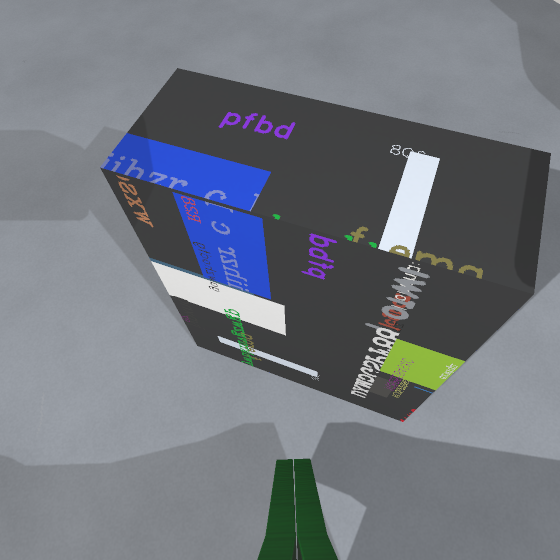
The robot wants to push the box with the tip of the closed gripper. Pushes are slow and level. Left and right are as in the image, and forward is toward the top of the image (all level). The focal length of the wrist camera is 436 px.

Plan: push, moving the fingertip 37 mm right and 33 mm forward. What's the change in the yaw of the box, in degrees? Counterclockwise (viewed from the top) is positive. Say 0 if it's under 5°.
27

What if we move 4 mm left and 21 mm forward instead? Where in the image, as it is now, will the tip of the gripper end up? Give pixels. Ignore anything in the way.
(277, 395)
